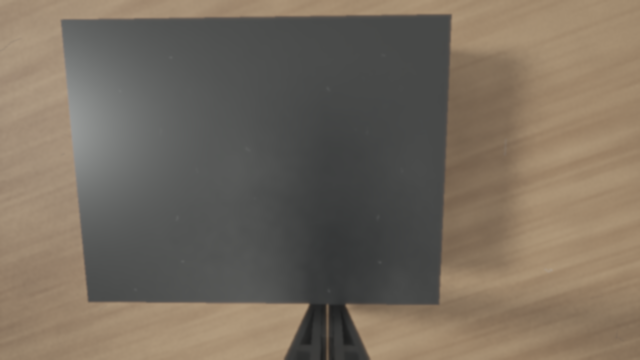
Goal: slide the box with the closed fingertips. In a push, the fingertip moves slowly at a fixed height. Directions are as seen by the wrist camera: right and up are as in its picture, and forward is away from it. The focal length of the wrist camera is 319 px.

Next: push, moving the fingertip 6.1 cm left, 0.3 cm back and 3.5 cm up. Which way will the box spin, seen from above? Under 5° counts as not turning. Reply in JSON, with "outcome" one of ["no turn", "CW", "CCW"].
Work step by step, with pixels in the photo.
The push goes from (327, 311) to (138, 206).
In the photo, it goes mostly left.
The center of mass is at (267, 164).
The push's line passes below the center of mass.
Pushing left, below the center of mass, turns it clockwise.
Answer: {"outcome": "CW"}

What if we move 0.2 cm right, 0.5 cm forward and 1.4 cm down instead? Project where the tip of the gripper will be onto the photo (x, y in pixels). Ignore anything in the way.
(332, 345)

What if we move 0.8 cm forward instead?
(326, 301)

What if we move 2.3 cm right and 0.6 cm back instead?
(401, 319)
